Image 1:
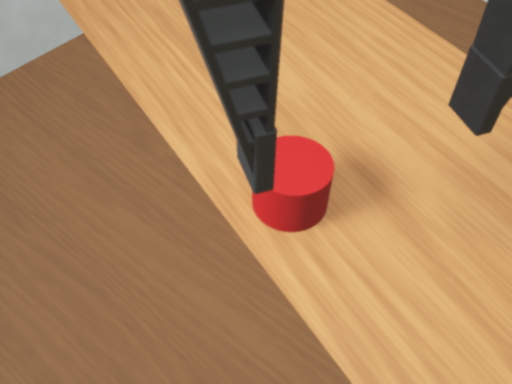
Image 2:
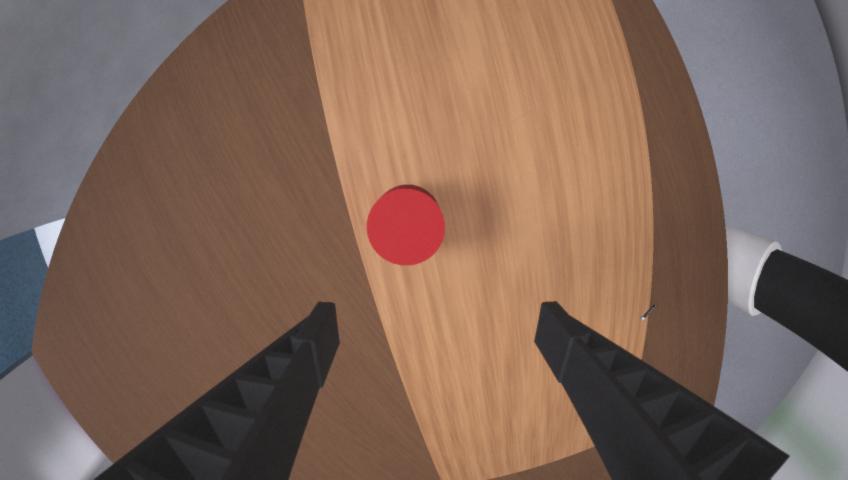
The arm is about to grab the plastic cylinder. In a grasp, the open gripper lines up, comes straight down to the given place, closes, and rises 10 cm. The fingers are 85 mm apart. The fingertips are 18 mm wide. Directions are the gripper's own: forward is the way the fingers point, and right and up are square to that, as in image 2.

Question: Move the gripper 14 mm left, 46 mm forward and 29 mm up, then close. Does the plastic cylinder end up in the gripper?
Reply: Yes.

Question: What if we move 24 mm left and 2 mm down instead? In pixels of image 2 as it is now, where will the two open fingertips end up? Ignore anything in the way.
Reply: (285, 324) and (482, 329)

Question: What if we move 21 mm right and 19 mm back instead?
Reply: (383, 353) and (598, 341)

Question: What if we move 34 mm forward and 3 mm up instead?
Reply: (352, 285) and (515, 285)

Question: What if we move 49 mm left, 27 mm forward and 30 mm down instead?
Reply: (272, 339) and (421, 348)

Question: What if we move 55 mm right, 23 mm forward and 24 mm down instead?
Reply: (459, 343) and (600, 332)

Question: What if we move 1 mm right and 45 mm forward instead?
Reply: (358, 282) and (510, 282)
